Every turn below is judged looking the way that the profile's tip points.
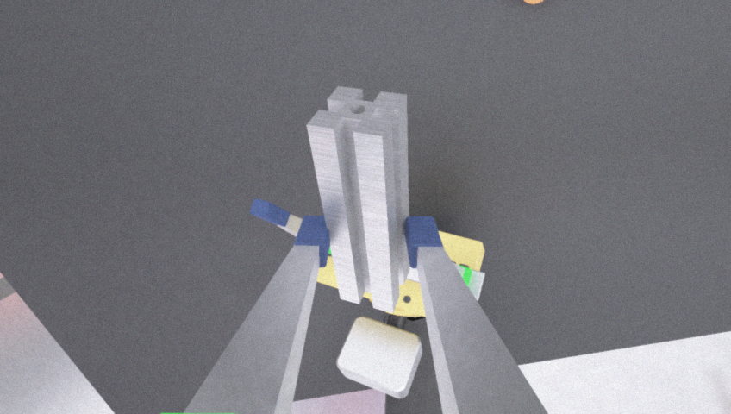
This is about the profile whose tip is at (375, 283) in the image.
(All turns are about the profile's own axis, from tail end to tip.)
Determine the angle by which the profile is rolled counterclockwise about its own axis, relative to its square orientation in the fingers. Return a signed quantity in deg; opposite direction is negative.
-20
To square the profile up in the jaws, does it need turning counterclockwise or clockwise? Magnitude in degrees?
Counterclockwise, 20°
